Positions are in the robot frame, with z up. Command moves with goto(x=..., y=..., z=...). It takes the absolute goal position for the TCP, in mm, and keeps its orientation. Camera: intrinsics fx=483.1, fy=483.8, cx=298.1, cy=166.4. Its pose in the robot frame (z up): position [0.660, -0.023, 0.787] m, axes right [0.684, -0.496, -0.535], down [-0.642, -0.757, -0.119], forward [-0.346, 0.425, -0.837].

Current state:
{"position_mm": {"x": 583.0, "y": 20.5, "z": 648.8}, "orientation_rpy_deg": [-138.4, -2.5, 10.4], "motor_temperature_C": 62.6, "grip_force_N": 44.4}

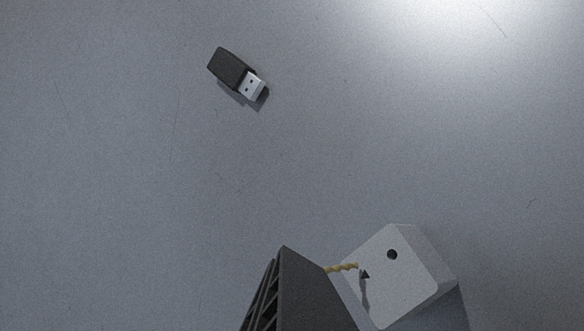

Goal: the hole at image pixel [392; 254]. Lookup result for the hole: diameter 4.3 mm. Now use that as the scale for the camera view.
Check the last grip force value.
44.4 N
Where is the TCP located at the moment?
{"x": 583.0, "y": 20.5, "z": 648.8}
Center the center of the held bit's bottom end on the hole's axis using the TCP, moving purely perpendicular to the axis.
goto(x=596.6, y=16.1, z=648.8)
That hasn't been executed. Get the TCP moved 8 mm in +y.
goto(x=583.0, y=28.5, z=648.8)
